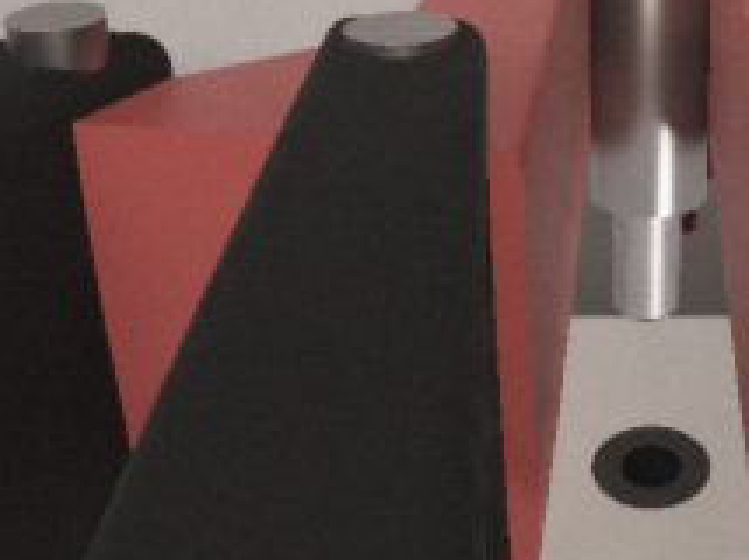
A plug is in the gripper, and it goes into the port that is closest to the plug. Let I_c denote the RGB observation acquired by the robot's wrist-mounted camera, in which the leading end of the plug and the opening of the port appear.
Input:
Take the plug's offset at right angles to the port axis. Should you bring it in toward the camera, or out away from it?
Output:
Out away from it
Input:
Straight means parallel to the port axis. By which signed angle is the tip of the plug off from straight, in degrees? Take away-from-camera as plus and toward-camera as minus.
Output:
-12°
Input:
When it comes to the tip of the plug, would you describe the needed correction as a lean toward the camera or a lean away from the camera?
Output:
Away
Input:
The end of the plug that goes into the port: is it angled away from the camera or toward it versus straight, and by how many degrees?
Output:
Toward the camera, 12°
